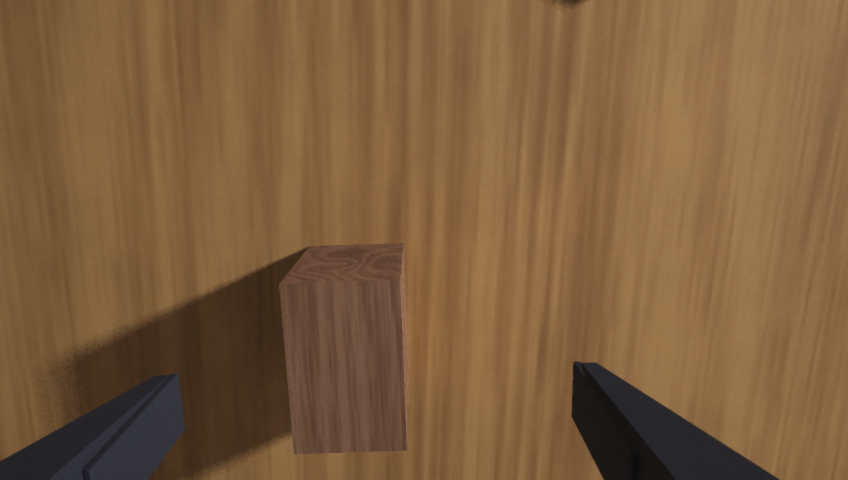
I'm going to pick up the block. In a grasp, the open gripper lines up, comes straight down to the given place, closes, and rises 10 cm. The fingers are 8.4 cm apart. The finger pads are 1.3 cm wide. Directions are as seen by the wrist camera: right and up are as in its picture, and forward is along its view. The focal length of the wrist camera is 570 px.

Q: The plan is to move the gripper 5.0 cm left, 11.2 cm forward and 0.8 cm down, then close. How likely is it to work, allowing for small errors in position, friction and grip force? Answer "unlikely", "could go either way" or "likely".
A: unlikely

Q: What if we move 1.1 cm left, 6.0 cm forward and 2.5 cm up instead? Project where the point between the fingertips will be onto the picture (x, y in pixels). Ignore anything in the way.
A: (359, 267)

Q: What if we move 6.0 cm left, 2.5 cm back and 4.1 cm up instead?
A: (14, 193)

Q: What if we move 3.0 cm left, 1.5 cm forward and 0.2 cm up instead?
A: (258, 371)

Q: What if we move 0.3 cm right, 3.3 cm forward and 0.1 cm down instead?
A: (396, 365)
